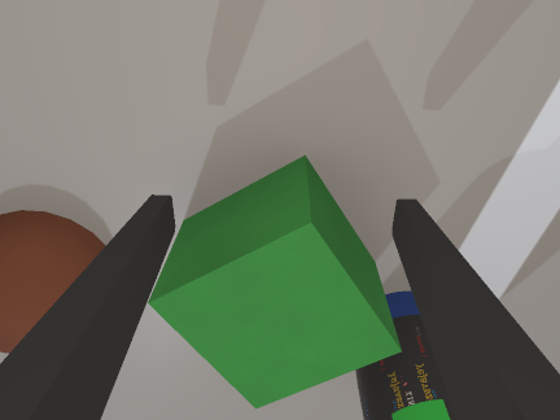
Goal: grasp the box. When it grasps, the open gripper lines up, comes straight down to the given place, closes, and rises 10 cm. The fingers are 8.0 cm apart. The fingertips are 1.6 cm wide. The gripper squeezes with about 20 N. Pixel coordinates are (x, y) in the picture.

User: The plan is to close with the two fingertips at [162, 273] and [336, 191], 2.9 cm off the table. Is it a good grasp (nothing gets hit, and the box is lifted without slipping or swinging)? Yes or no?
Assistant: Yes
